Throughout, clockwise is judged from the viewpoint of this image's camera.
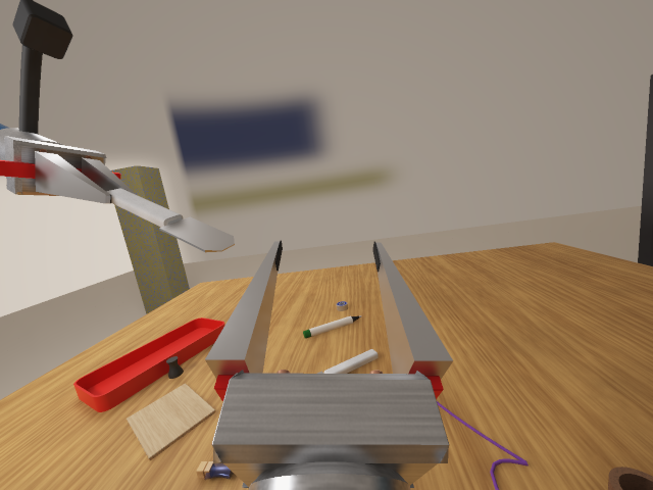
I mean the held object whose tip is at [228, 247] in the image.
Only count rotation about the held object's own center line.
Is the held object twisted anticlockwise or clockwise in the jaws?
anticlockwise

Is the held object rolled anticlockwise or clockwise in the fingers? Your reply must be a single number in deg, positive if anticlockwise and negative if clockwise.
+18
